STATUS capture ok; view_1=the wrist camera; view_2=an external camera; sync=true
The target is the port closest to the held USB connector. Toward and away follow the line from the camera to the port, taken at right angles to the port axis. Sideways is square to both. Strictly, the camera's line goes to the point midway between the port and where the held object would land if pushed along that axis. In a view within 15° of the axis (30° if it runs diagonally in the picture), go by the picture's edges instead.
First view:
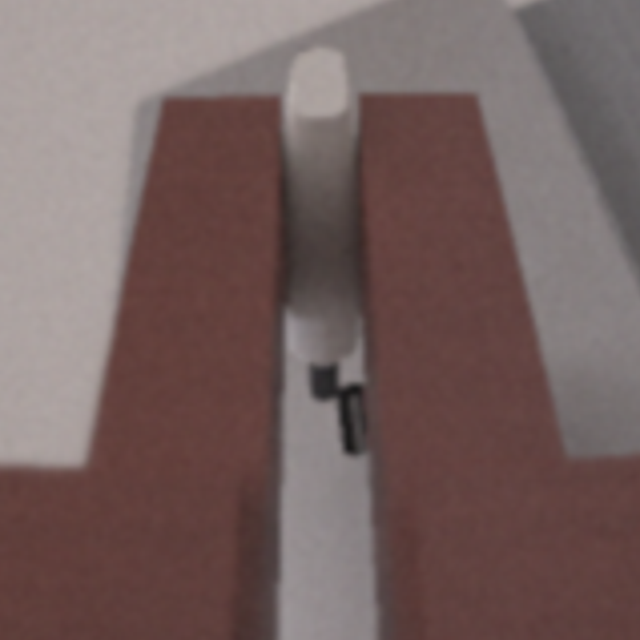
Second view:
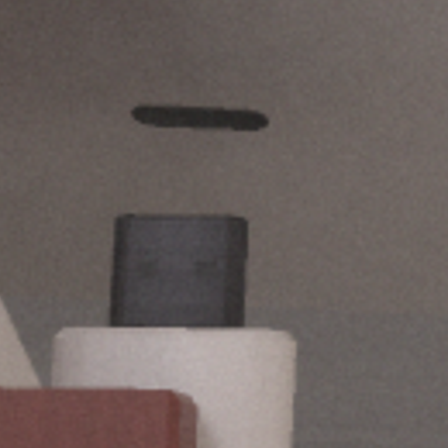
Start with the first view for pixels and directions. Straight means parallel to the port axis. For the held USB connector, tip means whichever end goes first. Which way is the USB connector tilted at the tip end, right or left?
Left

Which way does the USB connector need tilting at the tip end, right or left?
Right

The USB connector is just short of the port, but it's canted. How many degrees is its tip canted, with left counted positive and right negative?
+22°

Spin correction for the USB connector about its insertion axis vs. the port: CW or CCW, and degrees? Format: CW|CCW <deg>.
CCW 4

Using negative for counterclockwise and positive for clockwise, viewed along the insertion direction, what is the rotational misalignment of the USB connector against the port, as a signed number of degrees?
+4°
